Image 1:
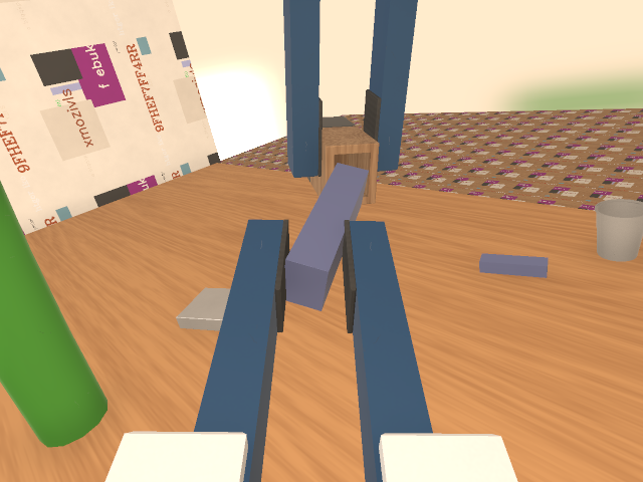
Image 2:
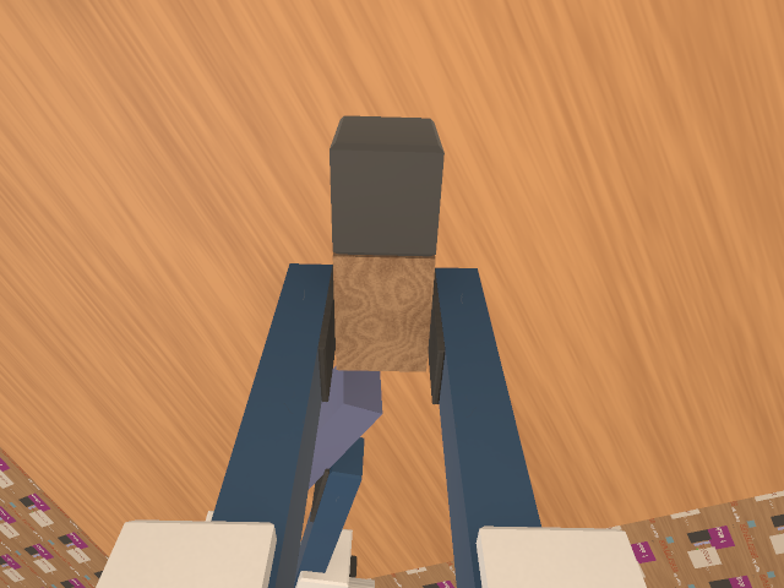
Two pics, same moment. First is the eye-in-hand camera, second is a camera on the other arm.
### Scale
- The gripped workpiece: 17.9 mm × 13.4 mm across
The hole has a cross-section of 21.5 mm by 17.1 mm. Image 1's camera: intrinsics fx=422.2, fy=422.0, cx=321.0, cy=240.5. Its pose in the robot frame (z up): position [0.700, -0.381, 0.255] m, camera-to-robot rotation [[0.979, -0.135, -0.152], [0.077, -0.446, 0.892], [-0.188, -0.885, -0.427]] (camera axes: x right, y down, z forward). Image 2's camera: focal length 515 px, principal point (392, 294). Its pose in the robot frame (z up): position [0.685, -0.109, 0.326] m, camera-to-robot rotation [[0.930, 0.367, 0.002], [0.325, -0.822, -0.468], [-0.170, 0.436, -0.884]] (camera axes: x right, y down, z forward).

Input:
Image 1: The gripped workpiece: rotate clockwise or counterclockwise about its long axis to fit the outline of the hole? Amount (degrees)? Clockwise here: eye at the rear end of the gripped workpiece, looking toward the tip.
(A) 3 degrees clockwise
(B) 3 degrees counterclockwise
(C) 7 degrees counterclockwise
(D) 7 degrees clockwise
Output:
C

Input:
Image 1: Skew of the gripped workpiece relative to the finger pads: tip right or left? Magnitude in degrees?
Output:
16 degrees right

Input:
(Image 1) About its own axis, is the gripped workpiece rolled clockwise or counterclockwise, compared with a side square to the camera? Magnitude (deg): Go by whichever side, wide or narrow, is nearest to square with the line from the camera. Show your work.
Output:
Across its tip, its midline runs from (334, 181) to (364, 188)
Square to the camera, that would run from (335, 178) to (364, 191)
So it's rolled about 11° counterclockwise
=> 11 degrees counterclockwise

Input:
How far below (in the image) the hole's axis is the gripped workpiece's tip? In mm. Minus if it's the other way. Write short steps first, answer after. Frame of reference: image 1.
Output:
Tip at (349, 184), hole at (351, 176)
Gap along the axis ≈ 15.6 mm
Pushed straight in, it lands at (339, 173)
Its miss has a component of 4.1 px up in the image
Scale that way ≈ 2.09 px/mm
Offset = 4.1 / 2.09 = 2.0 mm
=> -2.0

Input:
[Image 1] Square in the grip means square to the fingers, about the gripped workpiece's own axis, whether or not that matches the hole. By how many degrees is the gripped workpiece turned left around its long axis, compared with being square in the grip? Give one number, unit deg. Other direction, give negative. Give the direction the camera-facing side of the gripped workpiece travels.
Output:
-6

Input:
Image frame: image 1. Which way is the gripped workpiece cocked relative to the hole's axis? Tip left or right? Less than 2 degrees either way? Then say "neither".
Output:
right

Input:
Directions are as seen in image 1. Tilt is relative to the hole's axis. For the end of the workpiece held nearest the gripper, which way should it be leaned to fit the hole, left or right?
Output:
right

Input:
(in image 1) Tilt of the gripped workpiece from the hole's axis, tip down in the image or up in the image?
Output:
up

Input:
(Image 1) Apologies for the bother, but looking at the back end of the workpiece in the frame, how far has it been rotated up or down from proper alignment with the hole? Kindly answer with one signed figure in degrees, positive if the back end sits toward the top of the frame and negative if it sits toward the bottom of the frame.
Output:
-10°

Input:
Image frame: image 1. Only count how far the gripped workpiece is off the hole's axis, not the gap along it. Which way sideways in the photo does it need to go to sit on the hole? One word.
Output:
right

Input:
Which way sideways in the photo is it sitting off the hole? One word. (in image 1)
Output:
left
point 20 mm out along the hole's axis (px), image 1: (365, 191)
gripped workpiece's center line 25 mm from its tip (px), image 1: (334, 217)
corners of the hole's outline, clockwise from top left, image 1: (334, 154), (370, 152), (368, 196), (333, 199)
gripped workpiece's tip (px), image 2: (362, 384)
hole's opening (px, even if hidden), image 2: (381, 340)
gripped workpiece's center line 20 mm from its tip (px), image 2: (334, 416)
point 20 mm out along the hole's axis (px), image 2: (380, 391)
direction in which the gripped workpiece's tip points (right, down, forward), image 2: [0.50, -0.64, -0.59]
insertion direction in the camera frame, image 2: [0.03, -0.86, -0.51]
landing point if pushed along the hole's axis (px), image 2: (362, 344)
